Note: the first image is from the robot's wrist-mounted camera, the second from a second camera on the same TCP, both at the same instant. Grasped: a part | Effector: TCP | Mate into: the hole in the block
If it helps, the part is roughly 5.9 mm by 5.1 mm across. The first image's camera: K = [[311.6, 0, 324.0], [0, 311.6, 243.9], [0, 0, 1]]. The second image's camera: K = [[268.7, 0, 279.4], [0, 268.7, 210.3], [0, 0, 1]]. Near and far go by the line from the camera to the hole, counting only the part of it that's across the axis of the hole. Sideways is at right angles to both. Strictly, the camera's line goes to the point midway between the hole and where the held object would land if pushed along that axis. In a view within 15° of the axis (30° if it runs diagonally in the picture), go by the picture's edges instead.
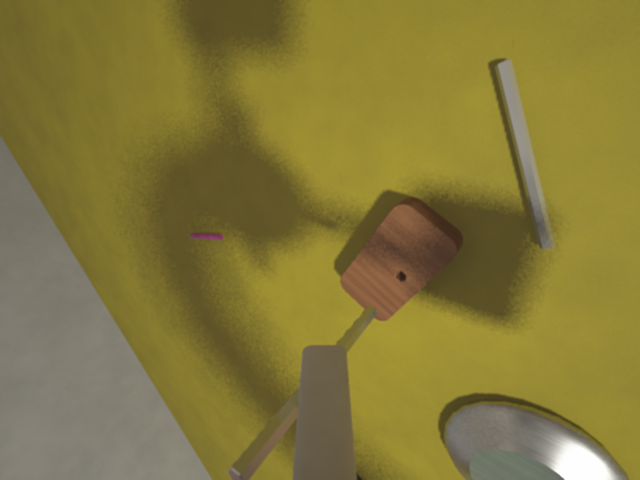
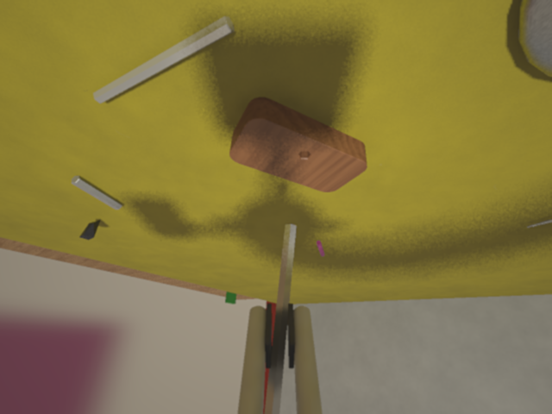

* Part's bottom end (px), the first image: [371, 310]
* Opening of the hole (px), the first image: [400, 276]
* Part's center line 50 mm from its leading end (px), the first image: [309, 387]
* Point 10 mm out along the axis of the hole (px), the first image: [393, 284]
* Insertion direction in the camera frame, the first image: [0.55, -0.37, 0.75]
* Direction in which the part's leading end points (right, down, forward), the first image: [0.52, -0.33, 0.79]
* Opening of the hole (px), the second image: [304, 155]
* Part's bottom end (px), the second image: [290, 225]
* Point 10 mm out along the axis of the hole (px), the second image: [304, 170]
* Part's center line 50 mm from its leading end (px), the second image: [279, 343]
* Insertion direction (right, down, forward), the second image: [0.05, -0.89, 0.44]
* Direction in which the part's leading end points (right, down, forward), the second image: [0.11, -0.87, 0.47]
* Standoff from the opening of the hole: 44.0 mm
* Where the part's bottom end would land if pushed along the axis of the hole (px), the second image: [293, 151]
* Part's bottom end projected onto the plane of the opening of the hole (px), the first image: [406, 268]
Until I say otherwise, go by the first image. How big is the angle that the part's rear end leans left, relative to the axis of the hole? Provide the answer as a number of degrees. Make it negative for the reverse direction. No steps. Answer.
0
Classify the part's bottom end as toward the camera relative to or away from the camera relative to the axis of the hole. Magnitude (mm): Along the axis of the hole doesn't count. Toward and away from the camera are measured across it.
Toward, 6.8 mm
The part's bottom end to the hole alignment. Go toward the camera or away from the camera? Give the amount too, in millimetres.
Away, 6.8 mm
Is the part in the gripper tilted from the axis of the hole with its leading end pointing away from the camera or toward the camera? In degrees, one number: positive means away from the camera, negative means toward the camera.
+4
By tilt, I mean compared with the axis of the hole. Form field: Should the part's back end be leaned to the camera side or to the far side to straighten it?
The back end should be leaned 4° to the far side.
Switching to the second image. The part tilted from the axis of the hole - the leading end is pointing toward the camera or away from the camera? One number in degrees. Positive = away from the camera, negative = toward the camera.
+2
